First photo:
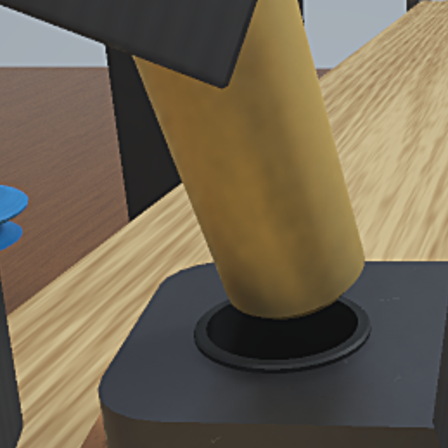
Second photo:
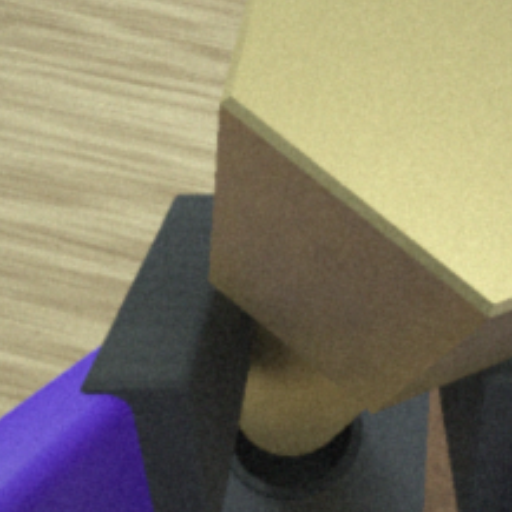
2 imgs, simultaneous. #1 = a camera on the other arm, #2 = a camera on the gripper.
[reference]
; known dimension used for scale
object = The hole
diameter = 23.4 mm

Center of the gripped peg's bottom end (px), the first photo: (298, 281)
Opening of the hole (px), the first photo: (282, 323)
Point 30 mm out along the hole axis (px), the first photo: (270, 130)
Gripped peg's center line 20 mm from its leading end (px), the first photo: (260, 167)
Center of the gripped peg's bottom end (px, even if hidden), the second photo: (290, 398)
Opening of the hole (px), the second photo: (292, 426)
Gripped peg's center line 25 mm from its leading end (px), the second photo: (309, 366)
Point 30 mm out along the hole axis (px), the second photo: (279, 355)
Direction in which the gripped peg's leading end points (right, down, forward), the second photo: [-0.26, 0.40, 0.88]
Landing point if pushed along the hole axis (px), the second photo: (293, 413)
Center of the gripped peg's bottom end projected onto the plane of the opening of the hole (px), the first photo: (300, 322)

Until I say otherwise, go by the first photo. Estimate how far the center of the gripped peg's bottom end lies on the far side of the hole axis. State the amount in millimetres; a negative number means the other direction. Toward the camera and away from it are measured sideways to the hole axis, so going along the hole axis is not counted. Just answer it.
-0.1

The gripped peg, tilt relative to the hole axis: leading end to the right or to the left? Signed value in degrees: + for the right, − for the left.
12.7

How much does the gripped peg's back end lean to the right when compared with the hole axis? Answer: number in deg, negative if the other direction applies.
-12.7

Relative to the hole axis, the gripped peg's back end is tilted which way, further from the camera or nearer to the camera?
Nearer

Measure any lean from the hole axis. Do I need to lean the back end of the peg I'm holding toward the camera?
No.
